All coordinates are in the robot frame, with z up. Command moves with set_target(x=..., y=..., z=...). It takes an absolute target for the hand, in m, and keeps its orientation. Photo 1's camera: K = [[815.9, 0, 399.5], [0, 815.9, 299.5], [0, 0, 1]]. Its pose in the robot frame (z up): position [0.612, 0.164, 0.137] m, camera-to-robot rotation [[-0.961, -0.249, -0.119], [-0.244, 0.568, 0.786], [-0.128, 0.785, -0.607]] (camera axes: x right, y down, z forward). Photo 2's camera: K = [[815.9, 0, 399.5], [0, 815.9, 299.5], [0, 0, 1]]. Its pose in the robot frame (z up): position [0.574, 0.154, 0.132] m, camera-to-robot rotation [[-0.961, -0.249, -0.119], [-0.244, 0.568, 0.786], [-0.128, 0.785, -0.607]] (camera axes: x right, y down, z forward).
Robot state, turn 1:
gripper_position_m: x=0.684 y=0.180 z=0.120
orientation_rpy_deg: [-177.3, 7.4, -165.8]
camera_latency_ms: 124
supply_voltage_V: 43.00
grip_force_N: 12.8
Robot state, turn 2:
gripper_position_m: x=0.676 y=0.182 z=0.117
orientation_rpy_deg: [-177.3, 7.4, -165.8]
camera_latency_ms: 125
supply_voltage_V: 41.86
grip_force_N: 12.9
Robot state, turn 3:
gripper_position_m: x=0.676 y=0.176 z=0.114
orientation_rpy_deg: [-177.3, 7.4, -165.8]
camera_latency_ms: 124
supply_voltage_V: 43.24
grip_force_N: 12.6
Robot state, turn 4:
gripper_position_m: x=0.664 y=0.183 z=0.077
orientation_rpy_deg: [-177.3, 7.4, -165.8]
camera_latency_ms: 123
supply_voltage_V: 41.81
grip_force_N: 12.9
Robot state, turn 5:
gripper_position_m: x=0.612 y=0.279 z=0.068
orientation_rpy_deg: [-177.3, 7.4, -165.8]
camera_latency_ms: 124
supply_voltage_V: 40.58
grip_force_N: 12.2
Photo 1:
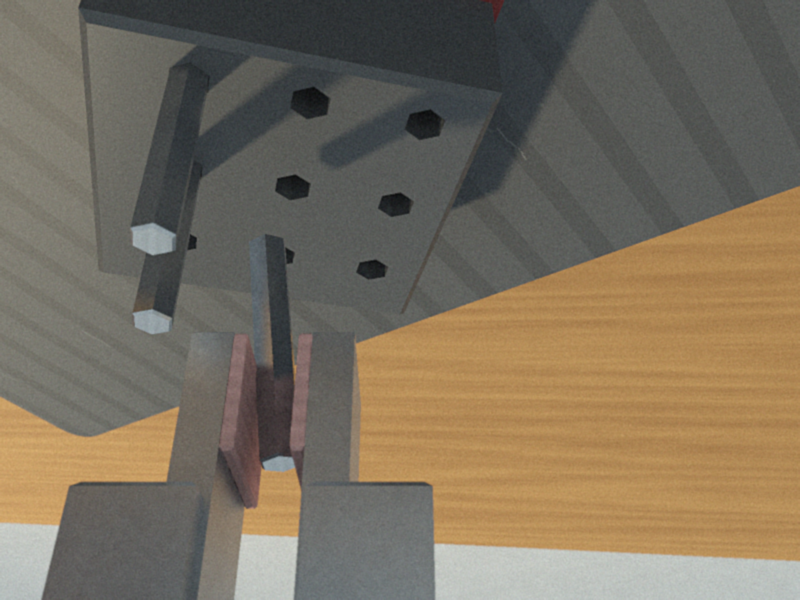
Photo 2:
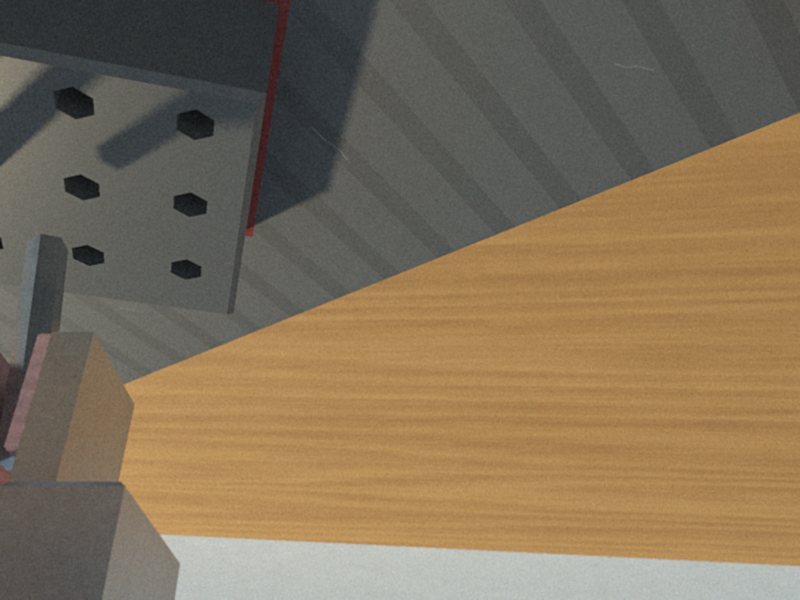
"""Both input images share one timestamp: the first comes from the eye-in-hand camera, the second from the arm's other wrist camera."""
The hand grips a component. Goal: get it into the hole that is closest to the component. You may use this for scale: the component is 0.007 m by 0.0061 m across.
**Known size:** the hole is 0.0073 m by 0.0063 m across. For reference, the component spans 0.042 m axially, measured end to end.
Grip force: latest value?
12.2 N
